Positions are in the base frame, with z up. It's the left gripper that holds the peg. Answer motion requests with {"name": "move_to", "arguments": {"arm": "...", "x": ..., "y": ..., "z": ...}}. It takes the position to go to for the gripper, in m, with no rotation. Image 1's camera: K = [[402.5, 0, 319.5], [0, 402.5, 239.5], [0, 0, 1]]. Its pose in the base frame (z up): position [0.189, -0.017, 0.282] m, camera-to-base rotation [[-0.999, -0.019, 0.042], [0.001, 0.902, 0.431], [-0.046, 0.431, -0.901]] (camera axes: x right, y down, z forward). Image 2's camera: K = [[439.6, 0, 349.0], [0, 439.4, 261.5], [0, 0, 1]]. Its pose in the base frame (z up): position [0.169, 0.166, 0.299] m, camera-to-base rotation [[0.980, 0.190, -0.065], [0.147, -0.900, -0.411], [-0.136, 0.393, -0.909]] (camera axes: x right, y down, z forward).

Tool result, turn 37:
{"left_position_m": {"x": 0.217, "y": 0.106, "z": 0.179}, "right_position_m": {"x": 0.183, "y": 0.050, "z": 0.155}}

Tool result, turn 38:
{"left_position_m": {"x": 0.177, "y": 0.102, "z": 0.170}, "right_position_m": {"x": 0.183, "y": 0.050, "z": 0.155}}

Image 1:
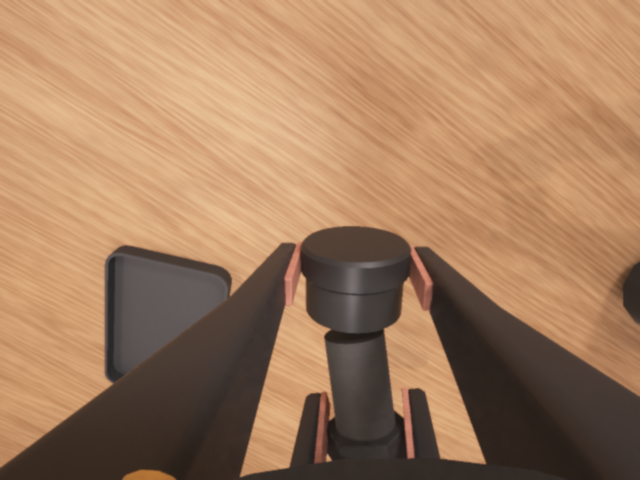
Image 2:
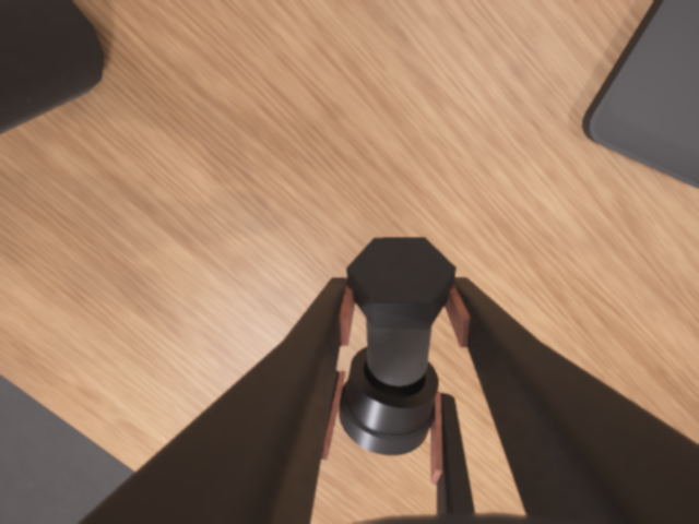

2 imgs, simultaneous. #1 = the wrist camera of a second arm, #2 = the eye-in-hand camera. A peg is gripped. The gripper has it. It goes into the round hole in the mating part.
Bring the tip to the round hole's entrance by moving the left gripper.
{"name": "move_to", "arguments": {"arm": "left", "x": 0.177, "y": 0.093, "z": 0.166}}
